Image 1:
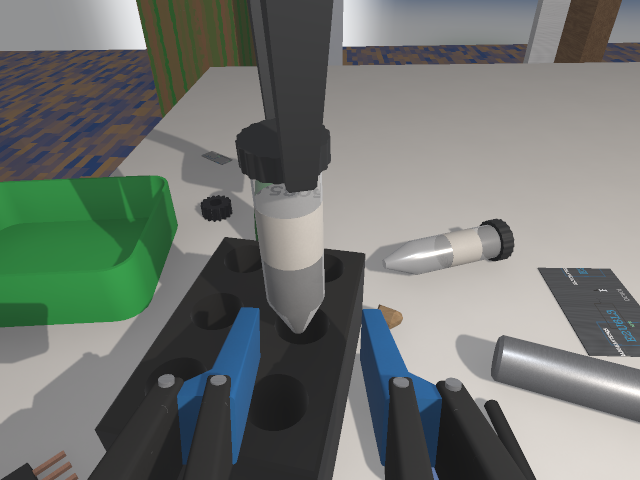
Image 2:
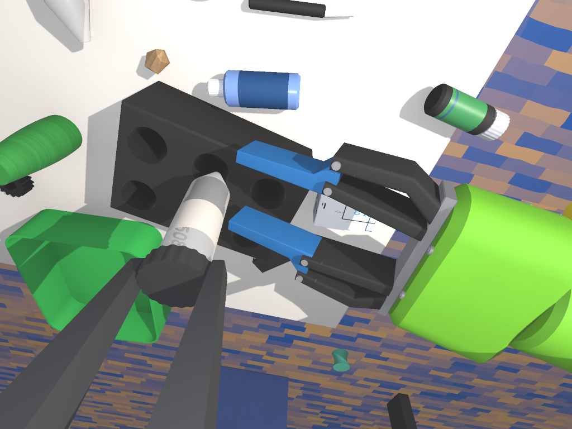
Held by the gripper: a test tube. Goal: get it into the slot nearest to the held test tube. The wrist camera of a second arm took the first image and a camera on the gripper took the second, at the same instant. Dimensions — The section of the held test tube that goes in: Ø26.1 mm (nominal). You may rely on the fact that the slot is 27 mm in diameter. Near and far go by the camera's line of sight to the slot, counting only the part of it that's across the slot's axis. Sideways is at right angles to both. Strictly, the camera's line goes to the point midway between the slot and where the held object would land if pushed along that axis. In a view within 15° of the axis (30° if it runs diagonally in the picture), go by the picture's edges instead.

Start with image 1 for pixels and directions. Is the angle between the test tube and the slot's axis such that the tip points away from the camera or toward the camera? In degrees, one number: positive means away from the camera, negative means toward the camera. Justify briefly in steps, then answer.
If it were straight, the test tube would be seen about 44° from end-on
It's seen about 41° from end-on
Its rear end leans 44 - 41 = 3° toward the camera, so its tip points away from the camera
Answer: 3

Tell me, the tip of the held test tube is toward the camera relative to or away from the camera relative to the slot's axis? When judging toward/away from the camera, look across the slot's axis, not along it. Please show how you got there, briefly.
Image 1: tip at (298, 328), slot at (302, 323)
Image 2: tip at (216, 175), slot at (210, 171)
Let g be the gap along the axis, d the offset away from image 1's camera, and s the offset to the right in image 1
s ≈ -1.8 mm
In image 1 it looks -2.2 mm out along the axis: 0.7 g + 0.72 d = -2.2
In image 2 it looks 5.3 mm across the axis (right is positive): -0.9 d - 0.43 s = 5.3
Solving: g = 2.0 mm, d = -5.0 mm
Answer: Toward

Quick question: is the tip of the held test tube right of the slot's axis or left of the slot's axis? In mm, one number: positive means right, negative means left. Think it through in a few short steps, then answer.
Tip at (298, 328), slot at (302, 323)
Gap along the axis ≈ 1.9 mm
Pushed straight in, it lands at (298, 331)
Its miss has a component of 3.8 px left
Scale that way ≈ 2.05 px/mm
Offset = 3.8 / 2.05 = 1.9 mm
Answer: -1.9
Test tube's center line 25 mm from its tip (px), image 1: (295, 291)
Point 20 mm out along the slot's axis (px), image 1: (300, 293)
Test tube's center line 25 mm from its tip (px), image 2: (209, 194)
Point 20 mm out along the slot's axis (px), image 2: (202, 185)
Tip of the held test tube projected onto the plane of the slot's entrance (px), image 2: (217, 174)
